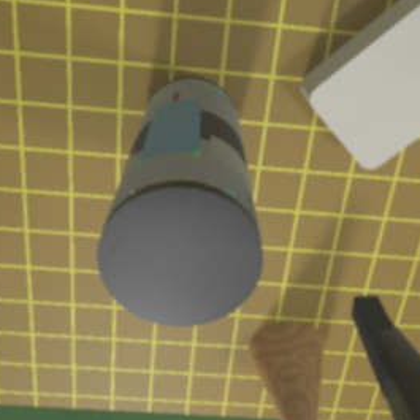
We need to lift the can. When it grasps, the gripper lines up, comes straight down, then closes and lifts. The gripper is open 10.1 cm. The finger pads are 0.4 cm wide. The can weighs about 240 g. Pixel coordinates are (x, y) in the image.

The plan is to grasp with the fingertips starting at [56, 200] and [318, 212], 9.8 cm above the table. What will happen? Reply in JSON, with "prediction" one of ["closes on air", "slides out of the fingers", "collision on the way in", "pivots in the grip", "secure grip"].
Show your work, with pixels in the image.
Way in: clear.
The fingers overlap it by 3.6 cm from their tips.
Width at the pads: 5.3 cm
Once gripped, the pads press on it head-on.
Weight: about 240 g
Center of mass: [187, 171], 0.0 cm horizontally from the middle of where it's gripped
The pads can hold that.
Answer: {"prediction": "secure grip"}
